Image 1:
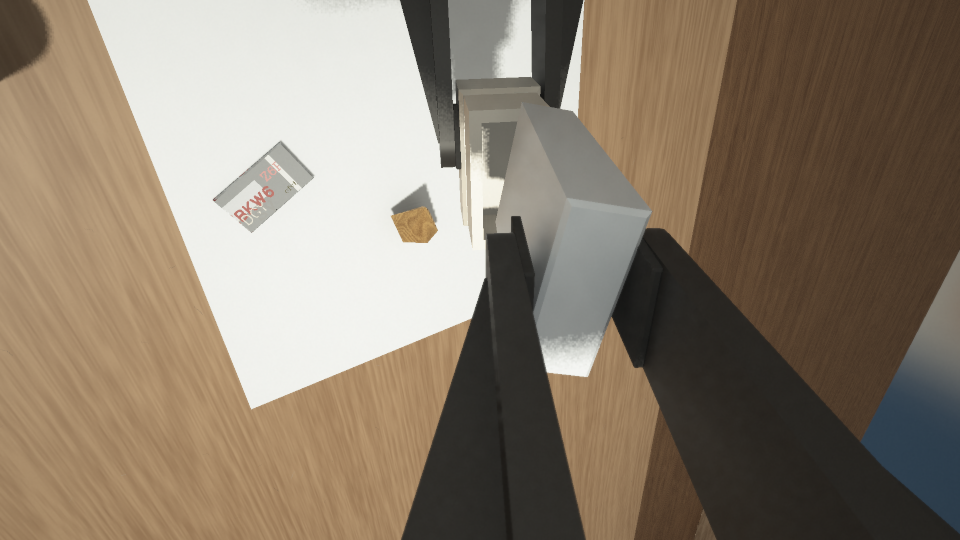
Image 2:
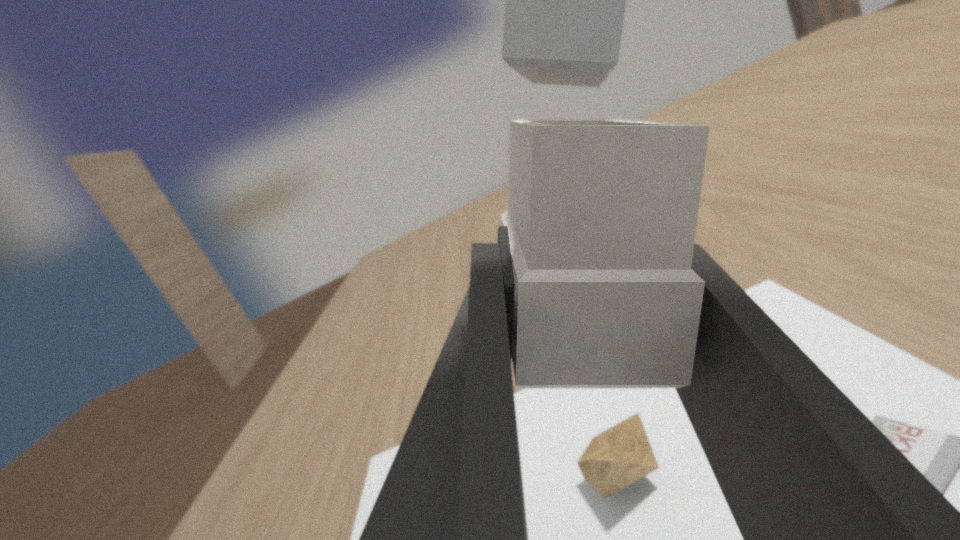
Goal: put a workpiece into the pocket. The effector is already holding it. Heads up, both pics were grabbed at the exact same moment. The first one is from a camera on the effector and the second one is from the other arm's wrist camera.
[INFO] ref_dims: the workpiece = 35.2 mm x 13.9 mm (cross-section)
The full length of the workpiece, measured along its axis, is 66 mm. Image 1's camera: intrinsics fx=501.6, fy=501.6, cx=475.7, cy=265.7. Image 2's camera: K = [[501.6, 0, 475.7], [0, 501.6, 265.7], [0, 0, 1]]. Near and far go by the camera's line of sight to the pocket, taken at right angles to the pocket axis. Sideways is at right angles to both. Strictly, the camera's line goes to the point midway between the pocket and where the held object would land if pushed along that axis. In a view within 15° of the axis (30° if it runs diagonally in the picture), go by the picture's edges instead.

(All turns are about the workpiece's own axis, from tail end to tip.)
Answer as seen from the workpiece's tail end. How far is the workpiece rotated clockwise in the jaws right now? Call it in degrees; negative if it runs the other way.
11
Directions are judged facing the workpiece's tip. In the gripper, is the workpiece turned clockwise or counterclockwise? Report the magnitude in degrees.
11° counterclockwise
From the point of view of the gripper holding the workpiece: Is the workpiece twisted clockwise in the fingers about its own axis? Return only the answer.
yes
